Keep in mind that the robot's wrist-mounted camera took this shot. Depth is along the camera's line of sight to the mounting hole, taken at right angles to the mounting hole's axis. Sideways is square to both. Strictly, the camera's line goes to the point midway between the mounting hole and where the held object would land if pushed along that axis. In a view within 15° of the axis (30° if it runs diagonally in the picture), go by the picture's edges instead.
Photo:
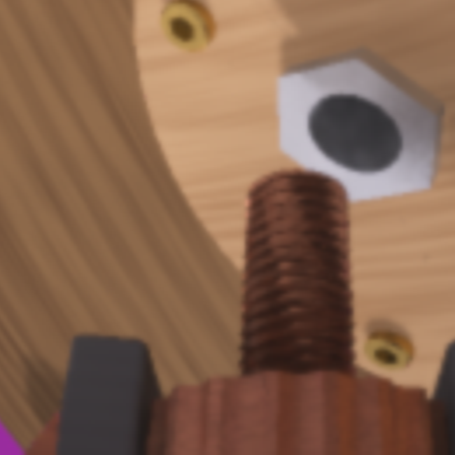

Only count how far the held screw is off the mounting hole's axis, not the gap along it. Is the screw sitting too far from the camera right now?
Yes

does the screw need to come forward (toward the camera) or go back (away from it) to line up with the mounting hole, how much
forward, 2.7 mm

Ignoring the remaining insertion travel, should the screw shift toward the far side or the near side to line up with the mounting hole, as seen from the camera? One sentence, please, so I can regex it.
It should shift toward the near side.

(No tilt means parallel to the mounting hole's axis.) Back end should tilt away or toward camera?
toward

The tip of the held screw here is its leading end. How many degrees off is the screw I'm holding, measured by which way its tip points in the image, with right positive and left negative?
-28°

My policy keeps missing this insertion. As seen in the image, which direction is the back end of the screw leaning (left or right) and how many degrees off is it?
Right, 28 degrees

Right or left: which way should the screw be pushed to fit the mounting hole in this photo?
It should be pushed to the right.
